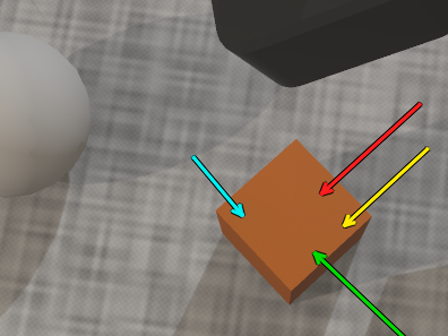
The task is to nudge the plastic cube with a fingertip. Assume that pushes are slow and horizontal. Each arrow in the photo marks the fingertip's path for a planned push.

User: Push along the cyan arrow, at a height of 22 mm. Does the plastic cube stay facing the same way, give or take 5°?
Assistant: No.
